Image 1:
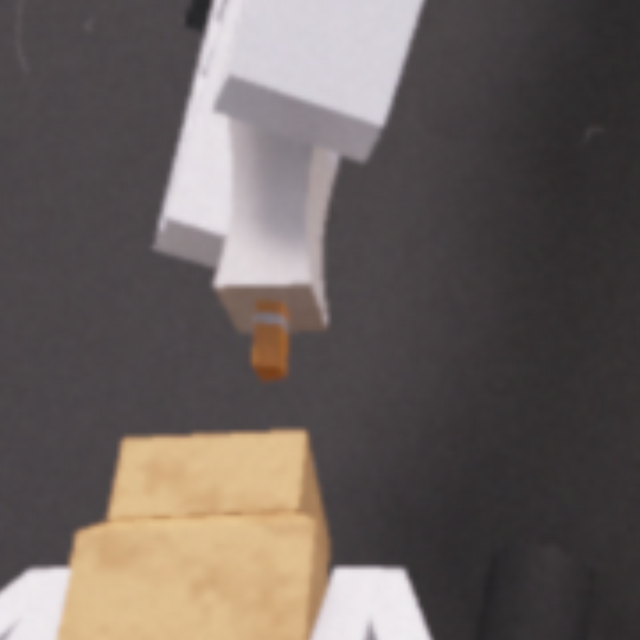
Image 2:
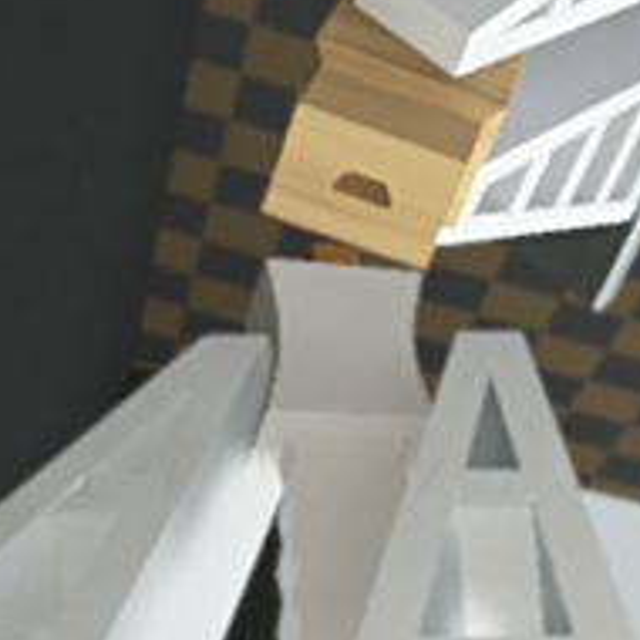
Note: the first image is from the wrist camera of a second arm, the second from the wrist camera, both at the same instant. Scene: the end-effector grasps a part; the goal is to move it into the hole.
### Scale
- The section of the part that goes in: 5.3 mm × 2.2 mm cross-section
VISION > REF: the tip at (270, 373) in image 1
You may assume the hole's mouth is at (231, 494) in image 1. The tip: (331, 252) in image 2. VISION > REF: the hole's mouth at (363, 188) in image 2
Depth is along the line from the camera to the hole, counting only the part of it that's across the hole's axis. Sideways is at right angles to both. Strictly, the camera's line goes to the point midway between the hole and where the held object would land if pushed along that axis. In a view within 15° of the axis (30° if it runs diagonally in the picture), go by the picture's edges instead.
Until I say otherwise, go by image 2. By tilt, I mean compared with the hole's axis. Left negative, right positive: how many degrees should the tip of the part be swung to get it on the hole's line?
20°
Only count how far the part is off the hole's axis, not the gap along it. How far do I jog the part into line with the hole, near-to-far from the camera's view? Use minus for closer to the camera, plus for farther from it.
+1.8 mm
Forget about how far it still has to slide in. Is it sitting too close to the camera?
Yes
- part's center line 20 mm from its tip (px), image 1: (282, 156)
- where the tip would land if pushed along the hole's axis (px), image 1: (255, 493)
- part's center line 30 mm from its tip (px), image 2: (347, 556)
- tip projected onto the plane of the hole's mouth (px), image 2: (368, 173)
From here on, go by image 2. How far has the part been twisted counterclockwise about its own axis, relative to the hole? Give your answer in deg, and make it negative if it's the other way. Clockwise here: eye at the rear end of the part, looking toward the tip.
1
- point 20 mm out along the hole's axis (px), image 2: (295, 334)
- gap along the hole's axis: 11.6 mm
